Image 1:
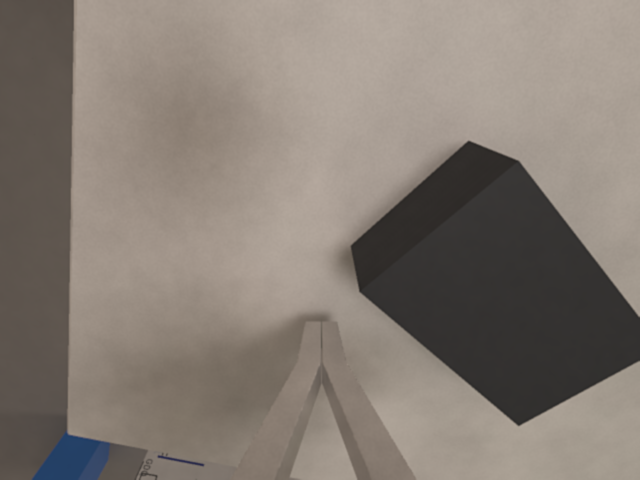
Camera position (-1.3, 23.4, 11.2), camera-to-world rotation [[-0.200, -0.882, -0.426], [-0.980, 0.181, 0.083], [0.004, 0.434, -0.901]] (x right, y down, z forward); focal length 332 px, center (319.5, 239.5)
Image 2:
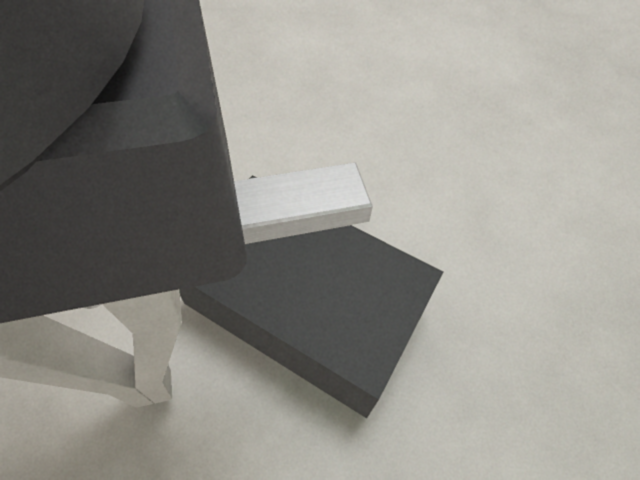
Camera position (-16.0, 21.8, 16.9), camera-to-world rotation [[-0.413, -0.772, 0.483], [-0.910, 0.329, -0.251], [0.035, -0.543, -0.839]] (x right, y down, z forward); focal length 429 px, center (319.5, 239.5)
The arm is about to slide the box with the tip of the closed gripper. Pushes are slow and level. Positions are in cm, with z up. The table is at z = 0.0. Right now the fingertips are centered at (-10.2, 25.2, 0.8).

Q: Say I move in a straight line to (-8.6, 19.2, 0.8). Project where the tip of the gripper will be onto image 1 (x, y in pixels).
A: (473, 273)

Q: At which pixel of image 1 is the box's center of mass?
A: (495, 293)

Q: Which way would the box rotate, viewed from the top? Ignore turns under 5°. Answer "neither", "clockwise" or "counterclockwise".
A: clockwise
